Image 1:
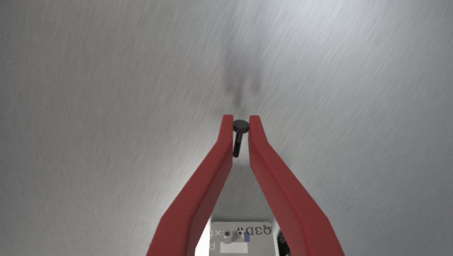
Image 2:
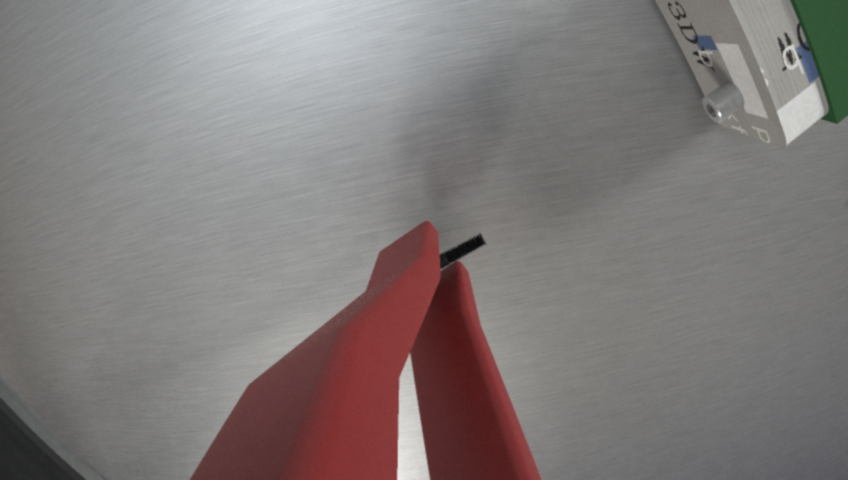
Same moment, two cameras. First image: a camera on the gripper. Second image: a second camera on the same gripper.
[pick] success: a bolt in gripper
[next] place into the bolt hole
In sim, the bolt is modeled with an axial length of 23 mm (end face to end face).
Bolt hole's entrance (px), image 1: [227, 233]
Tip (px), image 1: [235, 155]
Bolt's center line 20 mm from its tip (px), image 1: [240, 128]
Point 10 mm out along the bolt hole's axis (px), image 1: [227, 225]
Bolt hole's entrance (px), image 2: [711, 110]
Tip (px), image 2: [483, 238]
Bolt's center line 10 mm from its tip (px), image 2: [451, 255]
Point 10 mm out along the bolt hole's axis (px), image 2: [684, 129]
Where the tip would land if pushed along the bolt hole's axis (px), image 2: [695, 96]
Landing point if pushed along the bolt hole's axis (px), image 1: [232, 228]
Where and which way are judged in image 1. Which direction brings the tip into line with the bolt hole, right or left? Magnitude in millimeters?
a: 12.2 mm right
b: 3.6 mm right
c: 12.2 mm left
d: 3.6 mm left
d
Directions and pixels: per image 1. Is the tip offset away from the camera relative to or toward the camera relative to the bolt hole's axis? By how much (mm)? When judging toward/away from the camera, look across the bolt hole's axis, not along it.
Away, 5.6 mm
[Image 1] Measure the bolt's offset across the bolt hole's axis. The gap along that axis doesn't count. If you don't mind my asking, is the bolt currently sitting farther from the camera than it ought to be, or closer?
farther
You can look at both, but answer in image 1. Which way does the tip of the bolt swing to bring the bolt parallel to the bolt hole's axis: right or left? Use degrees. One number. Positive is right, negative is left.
6
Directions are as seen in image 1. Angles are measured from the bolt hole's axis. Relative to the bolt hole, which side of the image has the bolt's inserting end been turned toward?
Left
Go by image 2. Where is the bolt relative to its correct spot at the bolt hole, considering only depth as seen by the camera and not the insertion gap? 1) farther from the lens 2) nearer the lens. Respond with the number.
1
